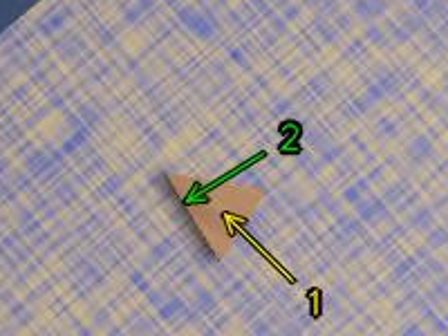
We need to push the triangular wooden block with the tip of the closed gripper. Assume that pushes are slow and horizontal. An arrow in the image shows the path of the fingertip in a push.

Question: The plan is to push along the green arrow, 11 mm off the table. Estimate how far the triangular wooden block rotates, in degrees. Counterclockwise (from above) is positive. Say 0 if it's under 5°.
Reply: 32
